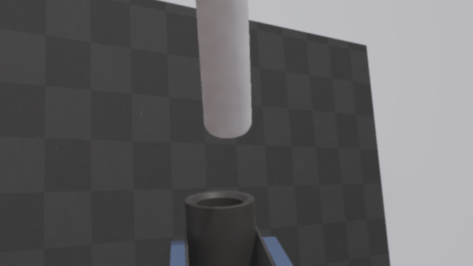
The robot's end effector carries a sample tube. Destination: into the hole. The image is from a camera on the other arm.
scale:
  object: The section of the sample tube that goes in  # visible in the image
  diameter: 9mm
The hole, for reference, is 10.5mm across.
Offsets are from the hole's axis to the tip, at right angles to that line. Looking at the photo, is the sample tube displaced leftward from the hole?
No
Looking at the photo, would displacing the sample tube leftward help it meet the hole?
Yes
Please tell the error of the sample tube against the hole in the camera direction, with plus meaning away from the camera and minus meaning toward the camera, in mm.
-15.2 mm
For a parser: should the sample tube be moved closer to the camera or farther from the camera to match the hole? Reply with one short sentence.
It should be moved farther from the camera.
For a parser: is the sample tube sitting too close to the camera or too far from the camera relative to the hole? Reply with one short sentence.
It is too close to the camera.
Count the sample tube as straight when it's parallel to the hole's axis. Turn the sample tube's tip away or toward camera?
toward
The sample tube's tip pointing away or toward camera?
away
